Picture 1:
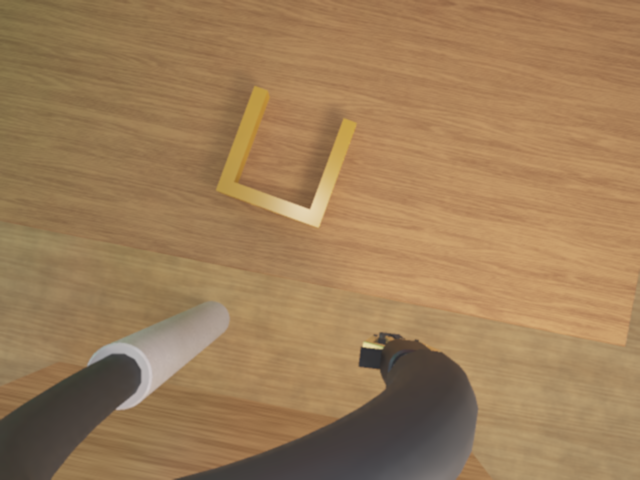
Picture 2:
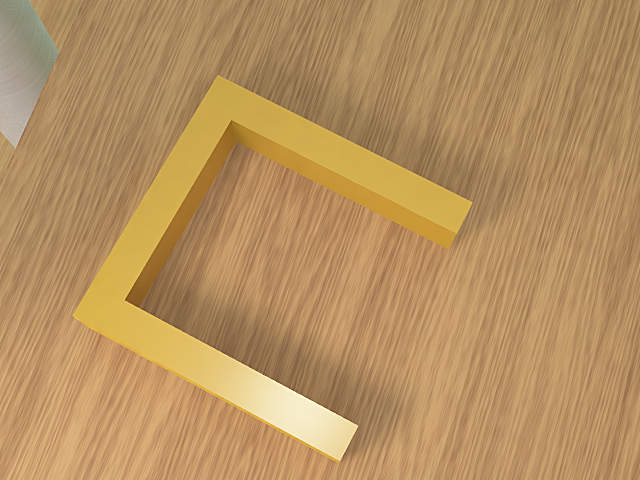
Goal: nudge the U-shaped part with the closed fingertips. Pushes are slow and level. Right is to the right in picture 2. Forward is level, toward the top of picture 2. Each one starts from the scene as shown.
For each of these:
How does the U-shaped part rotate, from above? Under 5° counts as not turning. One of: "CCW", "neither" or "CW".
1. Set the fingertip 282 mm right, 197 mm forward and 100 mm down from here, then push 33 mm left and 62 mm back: neither
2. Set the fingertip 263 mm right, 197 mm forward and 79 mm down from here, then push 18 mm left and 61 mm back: neither
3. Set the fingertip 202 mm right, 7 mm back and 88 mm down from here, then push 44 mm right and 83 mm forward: CCW
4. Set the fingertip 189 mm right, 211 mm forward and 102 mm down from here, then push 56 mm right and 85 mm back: CW
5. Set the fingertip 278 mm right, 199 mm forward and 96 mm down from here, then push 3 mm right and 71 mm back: CW
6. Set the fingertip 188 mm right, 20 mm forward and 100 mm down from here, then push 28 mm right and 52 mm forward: neither
